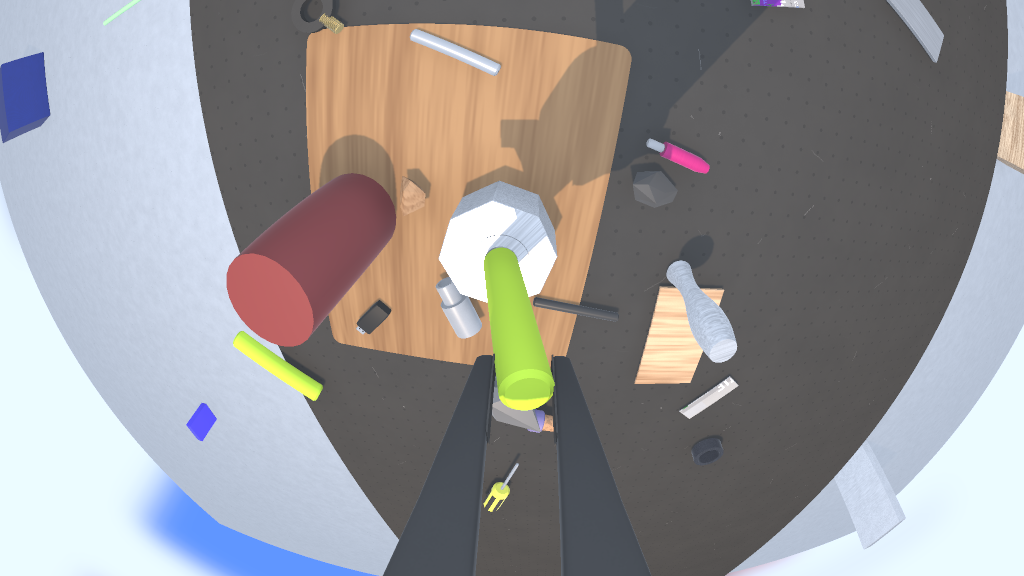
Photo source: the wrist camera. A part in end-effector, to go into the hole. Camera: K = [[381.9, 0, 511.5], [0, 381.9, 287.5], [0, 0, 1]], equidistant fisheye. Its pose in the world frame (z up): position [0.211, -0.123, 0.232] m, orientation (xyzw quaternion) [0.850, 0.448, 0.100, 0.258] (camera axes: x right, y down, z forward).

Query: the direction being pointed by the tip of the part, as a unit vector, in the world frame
[-0.05, -0.17, -0.98]

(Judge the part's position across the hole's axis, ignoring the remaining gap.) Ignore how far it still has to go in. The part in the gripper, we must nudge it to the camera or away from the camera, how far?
Away from the camera, 1.9 mm.

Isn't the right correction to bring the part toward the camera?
No

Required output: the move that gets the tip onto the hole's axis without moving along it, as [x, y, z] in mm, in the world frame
[1.6, -1.1, 0.0]

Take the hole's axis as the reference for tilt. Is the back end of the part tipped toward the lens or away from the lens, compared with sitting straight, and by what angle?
Toward the lens, 5°

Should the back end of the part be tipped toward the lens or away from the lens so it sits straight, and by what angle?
Away from the lens, 5°

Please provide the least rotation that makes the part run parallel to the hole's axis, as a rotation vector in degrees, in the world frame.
[10, -3, 0]

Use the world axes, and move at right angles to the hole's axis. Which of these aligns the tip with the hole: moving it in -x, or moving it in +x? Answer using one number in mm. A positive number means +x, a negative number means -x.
1.6

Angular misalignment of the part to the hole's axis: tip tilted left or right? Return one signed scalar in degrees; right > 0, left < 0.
-9

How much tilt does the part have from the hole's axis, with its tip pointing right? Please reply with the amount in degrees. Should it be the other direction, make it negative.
-9
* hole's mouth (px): (501, 261)
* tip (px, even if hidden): (500, 261)
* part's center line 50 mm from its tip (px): (509, 308)
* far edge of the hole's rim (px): (498, 275)
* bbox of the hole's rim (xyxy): [484, 246, 517, 276]
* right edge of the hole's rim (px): (517, 264)
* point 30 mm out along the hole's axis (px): (495, 289)
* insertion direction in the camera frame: [0.06, -0.53, 0.85]
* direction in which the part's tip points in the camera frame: [-0.11, -0.47, 0.87]
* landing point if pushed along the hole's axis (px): (500, 258)
